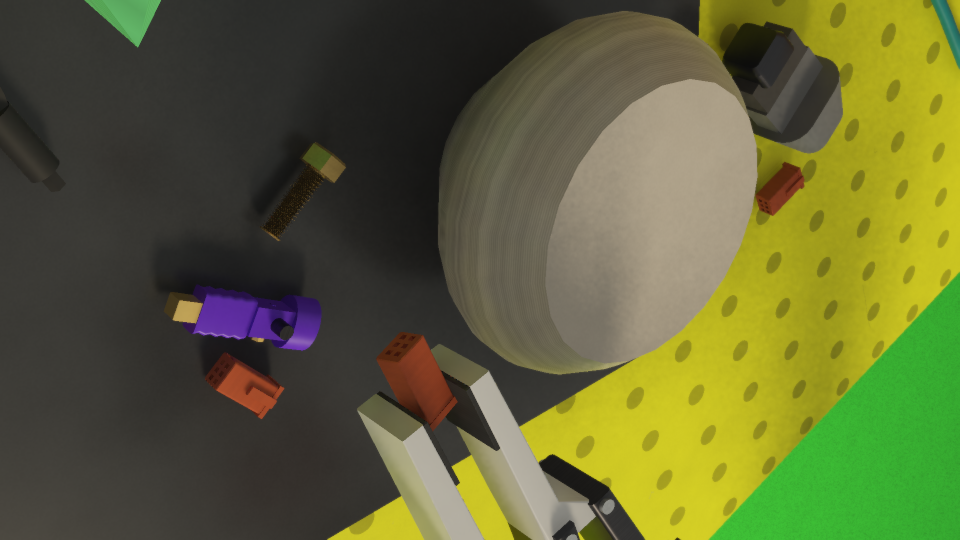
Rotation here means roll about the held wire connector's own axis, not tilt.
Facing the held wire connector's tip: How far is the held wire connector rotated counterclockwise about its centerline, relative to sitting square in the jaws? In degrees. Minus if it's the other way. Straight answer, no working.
+16.2

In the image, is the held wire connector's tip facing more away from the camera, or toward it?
toward
